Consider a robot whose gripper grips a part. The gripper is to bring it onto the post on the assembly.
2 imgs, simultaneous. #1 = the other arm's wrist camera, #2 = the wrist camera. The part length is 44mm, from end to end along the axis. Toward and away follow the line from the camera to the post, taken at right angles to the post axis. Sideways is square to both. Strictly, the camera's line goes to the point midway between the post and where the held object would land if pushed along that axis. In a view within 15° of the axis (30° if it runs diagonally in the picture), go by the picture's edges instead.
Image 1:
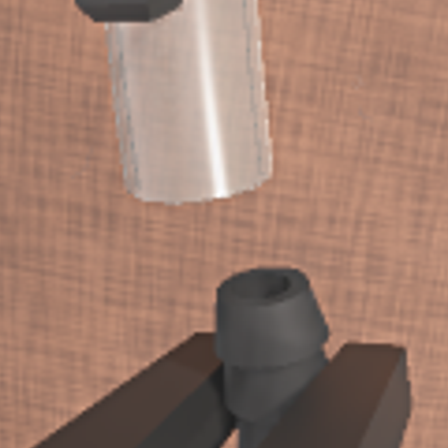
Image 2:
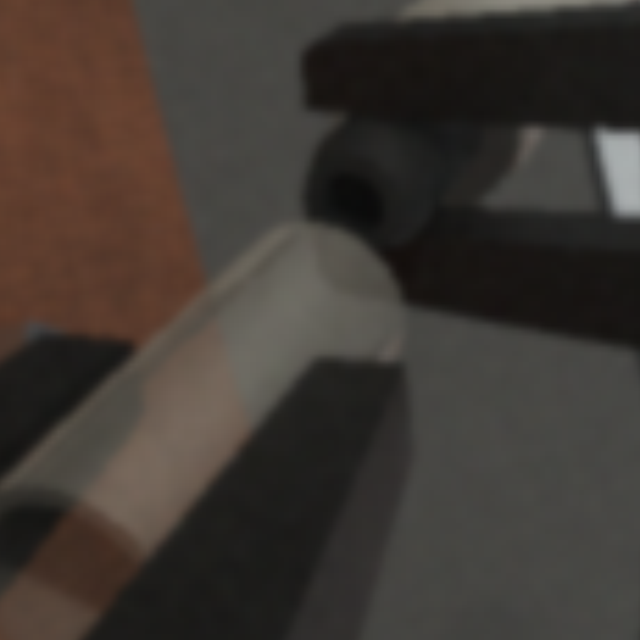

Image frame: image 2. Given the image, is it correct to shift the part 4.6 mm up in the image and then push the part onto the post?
Yes. It's already straight, so go ahead.
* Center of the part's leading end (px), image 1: (199, 179)
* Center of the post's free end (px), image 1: (262, 286)
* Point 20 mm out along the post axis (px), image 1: (232, 82)
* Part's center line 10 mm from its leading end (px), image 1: (187, 74)
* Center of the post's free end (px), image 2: (351, 205)
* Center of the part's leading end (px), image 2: (321, 305)
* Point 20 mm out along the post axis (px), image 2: (270, 295)
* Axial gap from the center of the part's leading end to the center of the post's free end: 10.8 mm
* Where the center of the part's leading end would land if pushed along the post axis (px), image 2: (361, 256)
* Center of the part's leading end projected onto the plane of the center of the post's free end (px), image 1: (217, 285)
